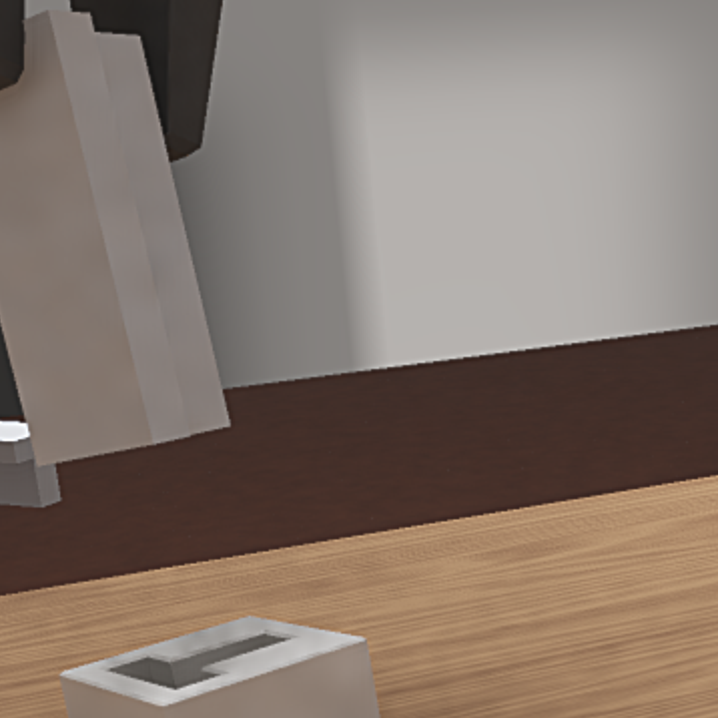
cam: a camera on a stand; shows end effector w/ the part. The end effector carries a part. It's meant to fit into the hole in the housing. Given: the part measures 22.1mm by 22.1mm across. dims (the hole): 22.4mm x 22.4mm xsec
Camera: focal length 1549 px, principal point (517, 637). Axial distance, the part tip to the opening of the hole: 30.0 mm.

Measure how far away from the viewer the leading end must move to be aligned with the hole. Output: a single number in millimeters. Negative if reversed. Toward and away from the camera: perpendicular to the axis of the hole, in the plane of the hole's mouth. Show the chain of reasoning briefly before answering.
Leading end at (153, 442), hole at (210, 654)
Gap along the axis ≈ 30.0 mm
Pushed straight in, it lands at (195, 653)
Its miss has a component of 4.5 px away from the viewer
Scale that way ≈ 1.63 px/mm
Offset = 4.5 / 1.63 = 2.8 mm
=> -2.8
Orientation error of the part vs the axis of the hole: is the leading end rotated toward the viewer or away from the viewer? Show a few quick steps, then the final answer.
Leading end at (153, 442)
50 mm back along its center line: (61, 63)
If it were straight, that would be at (76, 55)
The difference has a component of 4.4 px away from the viewer
At about 1.13 px/mm, that's 4.4 / 1.13 = 3.9 mm
Its back end leans asin(3.9 / 50) = 4° that way, so its leading end points toward the viewer
=> toward
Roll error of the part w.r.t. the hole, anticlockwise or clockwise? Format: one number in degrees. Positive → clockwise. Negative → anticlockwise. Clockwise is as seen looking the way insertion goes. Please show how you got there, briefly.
Across its leading end, its midline runs from (93, 455) to (208, 430)
Matched to the hole, that would run from (78, 458) to (224, 427)
So it's rolled about 19° anticlockwise
=> -19
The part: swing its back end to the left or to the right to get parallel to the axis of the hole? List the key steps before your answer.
Leading end at (153, 442)
50 mm back along its center line: (61, 63)
If it were straight, that would be at (76, 55)
The difference has a component of 16.3 px to the left
At about 7.95 px/mm, that's 16.3 / 7.95 = 2.1 mm
Its back end leans asin(2.1 / 50) = 2° that way, so its leading end points to the right
=> right
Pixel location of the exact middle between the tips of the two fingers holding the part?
(61, 127)
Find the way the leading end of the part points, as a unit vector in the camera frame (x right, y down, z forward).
[0.20, 0.96, 0.18]
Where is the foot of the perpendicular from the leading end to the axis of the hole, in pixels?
(168, 441)
